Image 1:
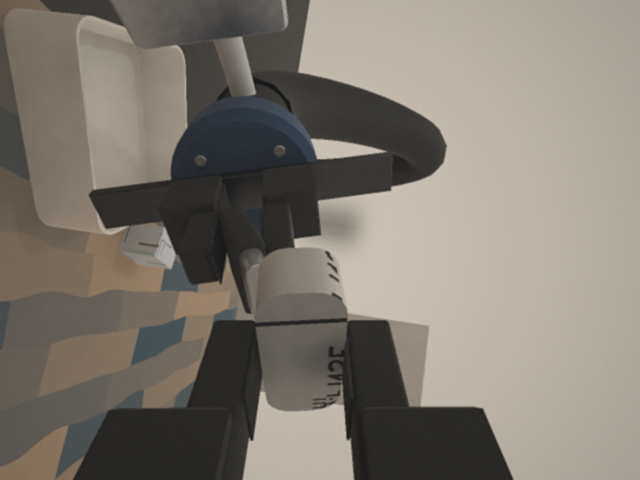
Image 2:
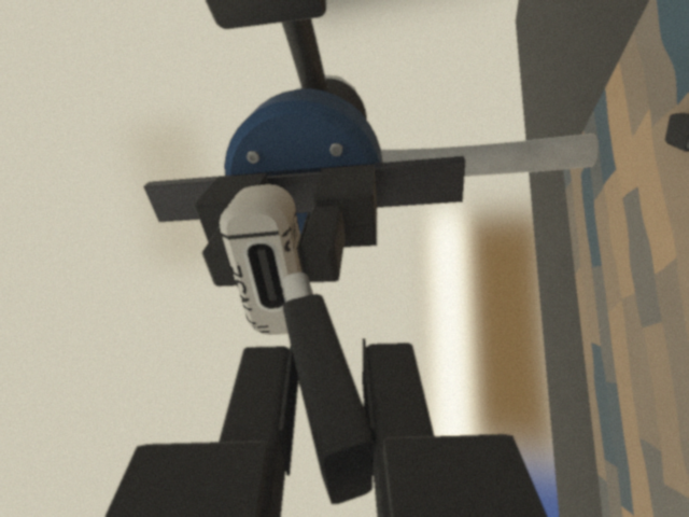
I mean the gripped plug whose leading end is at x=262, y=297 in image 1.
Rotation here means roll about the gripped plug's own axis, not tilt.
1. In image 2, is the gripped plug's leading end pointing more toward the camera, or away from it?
Away
